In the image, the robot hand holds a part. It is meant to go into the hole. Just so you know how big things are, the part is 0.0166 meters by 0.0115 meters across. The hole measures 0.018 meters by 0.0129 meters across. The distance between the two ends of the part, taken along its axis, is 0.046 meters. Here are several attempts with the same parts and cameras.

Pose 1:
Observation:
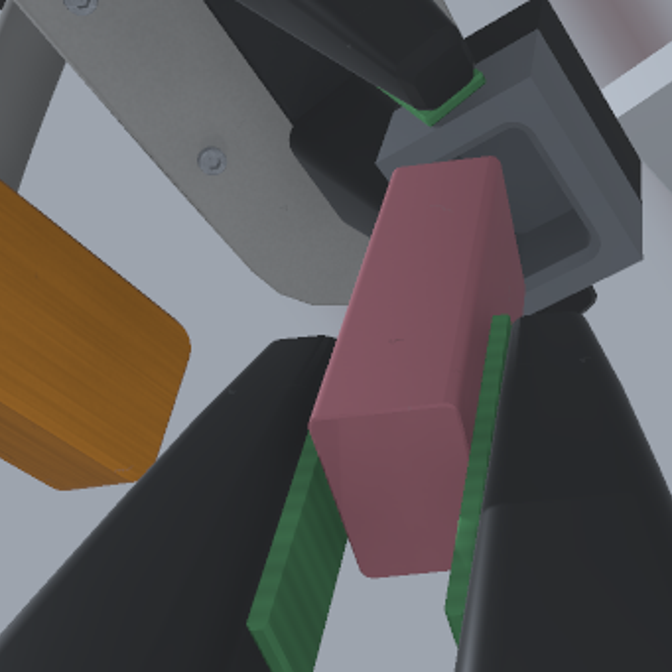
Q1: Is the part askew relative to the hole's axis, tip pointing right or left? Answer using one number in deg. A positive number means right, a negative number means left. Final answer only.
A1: 0
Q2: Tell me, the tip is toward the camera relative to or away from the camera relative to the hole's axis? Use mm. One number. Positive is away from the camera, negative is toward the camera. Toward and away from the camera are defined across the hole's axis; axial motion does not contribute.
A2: -5

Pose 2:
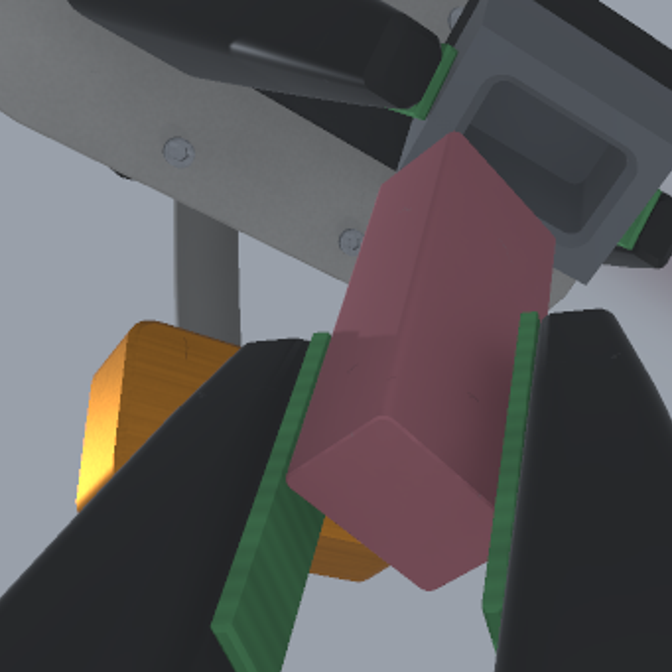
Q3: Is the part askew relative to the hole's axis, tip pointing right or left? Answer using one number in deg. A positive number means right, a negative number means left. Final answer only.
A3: 0

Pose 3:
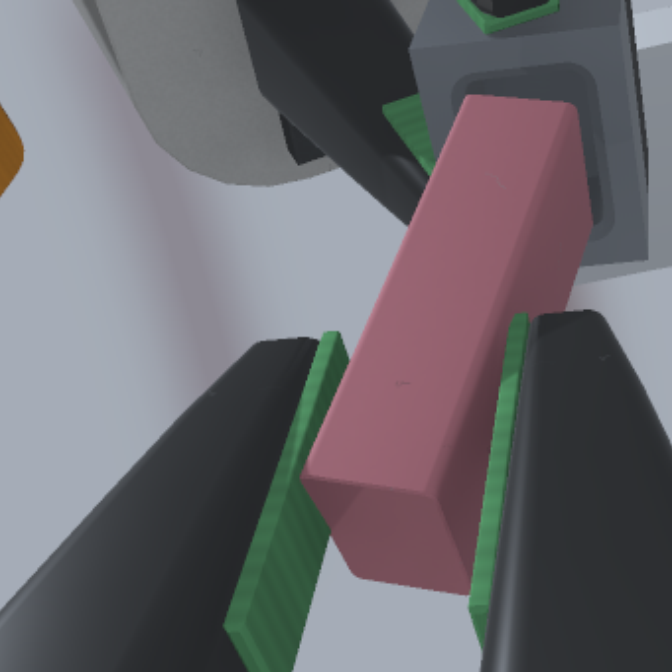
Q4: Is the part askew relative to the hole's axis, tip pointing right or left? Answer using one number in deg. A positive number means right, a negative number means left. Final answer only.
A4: 8
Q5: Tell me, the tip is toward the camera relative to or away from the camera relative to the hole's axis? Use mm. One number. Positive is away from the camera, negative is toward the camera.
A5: -3

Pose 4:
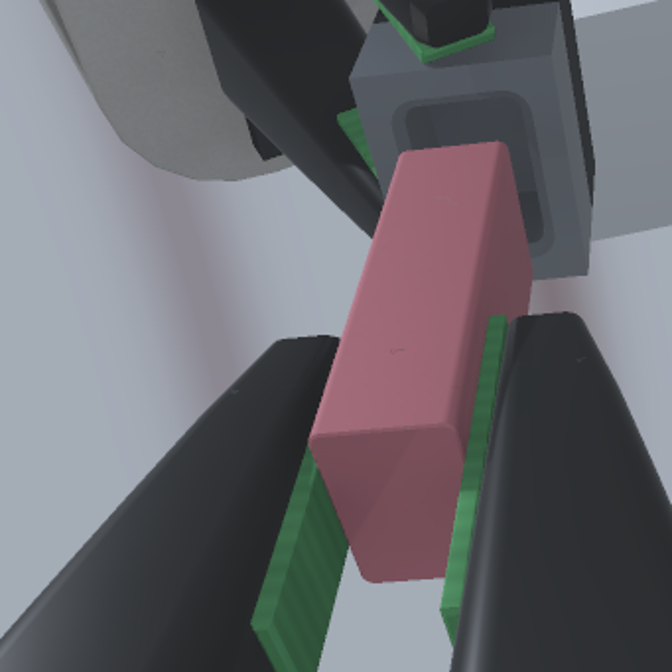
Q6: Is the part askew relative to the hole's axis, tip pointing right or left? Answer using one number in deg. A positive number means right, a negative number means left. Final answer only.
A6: 0
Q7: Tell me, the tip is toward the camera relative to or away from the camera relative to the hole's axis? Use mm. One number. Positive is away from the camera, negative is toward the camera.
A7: 0
